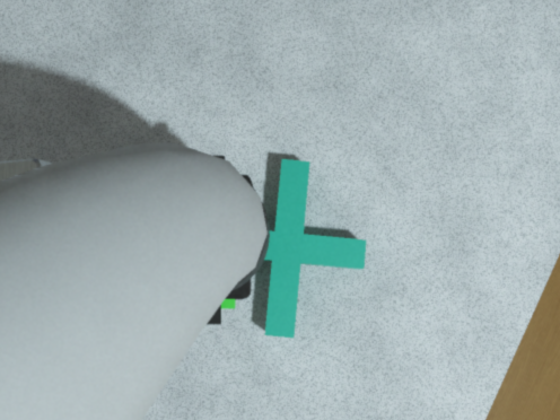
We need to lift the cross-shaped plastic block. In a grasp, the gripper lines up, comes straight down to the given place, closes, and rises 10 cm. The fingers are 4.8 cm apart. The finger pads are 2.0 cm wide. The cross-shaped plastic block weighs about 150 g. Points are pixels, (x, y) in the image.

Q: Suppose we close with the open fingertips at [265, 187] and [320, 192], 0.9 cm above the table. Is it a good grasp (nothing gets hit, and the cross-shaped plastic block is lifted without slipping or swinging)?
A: Yes
